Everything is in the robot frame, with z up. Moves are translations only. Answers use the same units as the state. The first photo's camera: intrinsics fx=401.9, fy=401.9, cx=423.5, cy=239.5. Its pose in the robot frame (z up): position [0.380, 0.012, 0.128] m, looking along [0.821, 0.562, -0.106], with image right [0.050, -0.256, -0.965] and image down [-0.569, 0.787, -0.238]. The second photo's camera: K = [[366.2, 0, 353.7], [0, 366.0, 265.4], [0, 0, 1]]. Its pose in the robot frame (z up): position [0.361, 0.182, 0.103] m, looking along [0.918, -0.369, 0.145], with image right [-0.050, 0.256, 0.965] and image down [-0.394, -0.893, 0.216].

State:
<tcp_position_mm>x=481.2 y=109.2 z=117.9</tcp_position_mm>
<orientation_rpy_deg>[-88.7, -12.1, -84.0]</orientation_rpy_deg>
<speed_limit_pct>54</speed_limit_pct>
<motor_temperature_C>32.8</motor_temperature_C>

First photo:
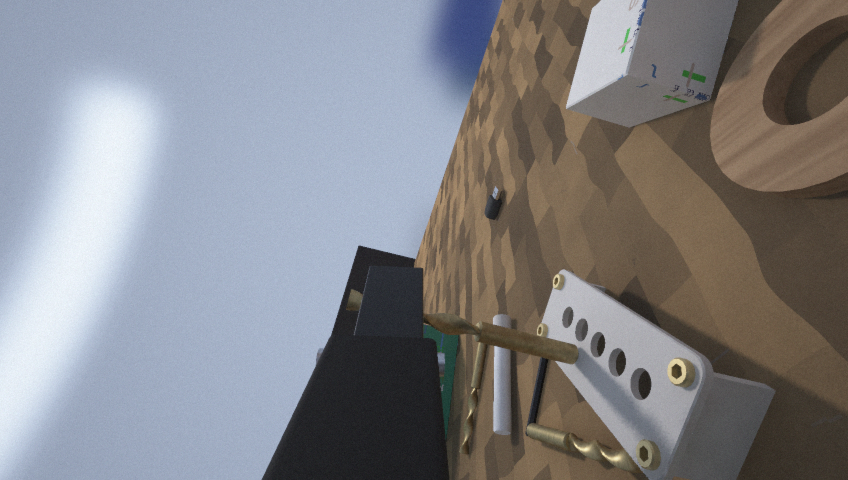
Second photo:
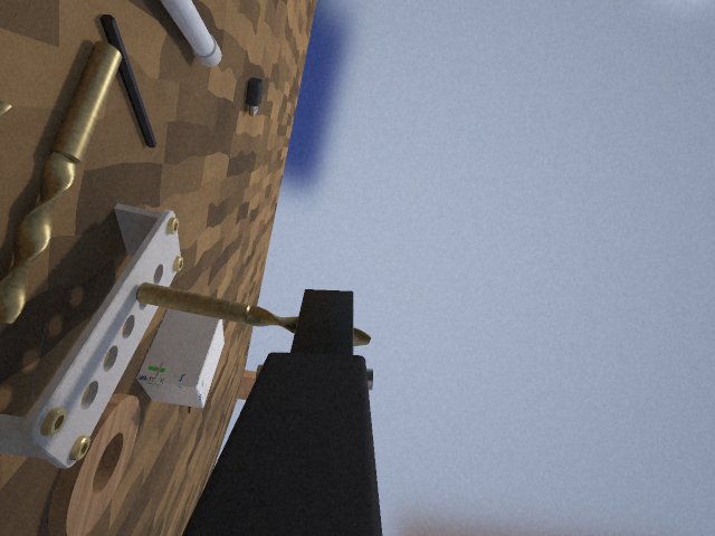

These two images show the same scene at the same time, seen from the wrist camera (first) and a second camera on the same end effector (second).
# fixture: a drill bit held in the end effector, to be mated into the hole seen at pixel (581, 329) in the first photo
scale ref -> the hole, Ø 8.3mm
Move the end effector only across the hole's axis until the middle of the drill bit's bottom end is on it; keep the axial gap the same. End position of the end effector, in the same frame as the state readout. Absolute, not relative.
x=487.4 y=102.6 z=117.9
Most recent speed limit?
54%
